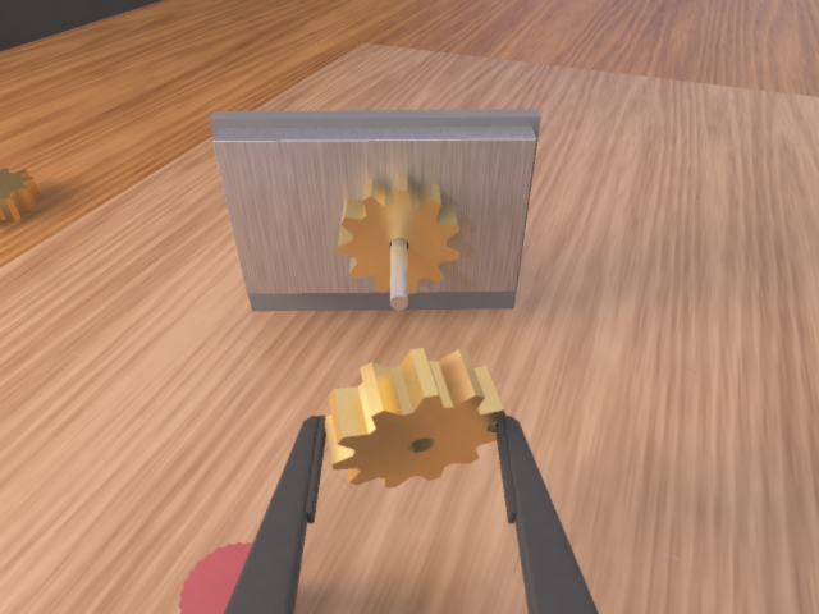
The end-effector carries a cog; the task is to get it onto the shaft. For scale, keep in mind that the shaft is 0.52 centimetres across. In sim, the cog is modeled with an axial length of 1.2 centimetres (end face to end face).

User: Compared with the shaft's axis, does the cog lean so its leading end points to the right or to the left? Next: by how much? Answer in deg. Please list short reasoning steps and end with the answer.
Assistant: Leading end at (408, 400)
10 mm back along its center line: (419, 437)
If it were straight, that would be at (409, 434)
The difference has a component of 10.0 px to the right
At about 4.45 px/mm, that's 10.0 / 4.45 = 2.2 mm
Its tail end leans asin(2.2 / 10) = 13° that way, so its leading end points to the left
So: Left, 13°

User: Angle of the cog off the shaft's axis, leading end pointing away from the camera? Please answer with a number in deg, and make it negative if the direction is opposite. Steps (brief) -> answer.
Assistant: Leading end at (408, 400)
10 mm back along its center line: (419, 437)
If it were straight, that would be at (409, 434)
The difference has a component of 4.9 px further from the camera
At about 2.83 px/mm, that's 4.9 / 2.83 = 1.7 mm
Its tail end leans asin(1.7 / 10) = 10° that way, so its leading end points nearer to the camera
So: -10

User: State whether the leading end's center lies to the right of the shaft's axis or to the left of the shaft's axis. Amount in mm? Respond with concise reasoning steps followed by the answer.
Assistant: Leading end at (408, 400), shaft at (399, 303)
Gap along the axis ≈ 38.3 mm
Pushed straight on, it lands at (407, 299)
Its miss has a component of 8.0 px to the right
Scale that way ≈ 3.48 px/mm
Offset = 8.0 / 3.48 = 2.3 mm
So: Right, 2.3 mm

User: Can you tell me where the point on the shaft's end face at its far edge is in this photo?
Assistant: (399, 310)

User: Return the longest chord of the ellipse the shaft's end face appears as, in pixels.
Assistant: 18 px

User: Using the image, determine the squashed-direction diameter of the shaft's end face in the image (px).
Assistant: 14 px

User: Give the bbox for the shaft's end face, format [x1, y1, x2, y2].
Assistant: [390, 296, 408, 310]

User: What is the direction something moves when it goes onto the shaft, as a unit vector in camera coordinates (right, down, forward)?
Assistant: [-0.01, -0.63, 0.77]

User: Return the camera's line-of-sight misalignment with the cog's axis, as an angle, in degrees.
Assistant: 60°
